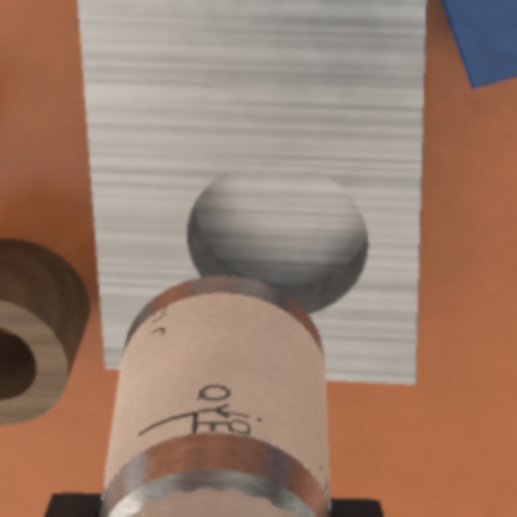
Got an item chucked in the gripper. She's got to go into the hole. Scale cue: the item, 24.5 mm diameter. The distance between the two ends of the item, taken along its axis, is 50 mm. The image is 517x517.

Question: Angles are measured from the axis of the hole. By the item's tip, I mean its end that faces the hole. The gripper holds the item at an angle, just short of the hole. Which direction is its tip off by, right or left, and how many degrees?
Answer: Left, 6 degrees
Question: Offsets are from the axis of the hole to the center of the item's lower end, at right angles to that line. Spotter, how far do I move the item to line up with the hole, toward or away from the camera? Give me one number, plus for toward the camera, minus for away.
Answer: -8.8 mm
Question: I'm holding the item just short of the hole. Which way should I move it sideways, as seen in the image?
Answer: Right.
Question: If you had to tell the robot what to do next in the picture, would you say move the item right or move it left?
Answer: I'd say move it right.
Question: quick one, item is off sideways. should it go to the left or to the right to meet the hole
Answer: to the right
